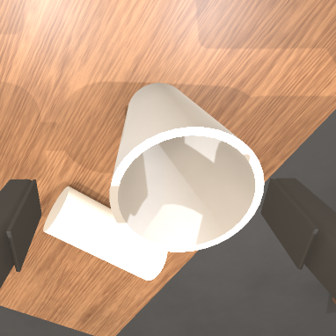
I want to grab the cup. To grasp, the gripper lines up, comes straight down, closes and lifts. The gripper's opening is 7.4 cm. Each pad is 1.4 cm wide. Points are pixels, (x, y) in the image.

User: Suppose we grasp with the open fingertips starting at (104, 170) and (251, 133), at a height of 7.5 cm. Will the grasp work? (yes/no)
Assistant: yes
